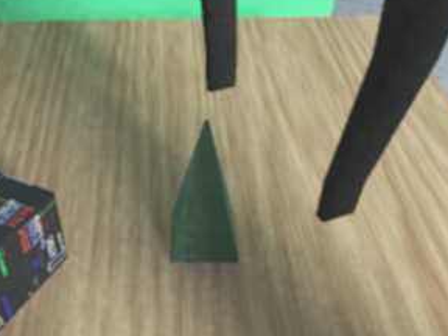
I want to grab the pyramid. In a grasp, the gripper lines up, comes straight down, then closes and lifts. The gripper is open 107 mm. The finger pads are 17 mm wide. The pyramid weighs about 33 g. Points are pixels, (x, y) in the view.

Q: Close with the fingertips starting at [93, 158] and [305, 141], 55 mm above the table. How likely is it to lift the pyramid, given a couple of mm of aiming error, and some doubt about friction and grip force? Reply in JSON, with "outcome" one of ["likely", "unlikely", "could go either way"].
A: {"outcome": "likely"}
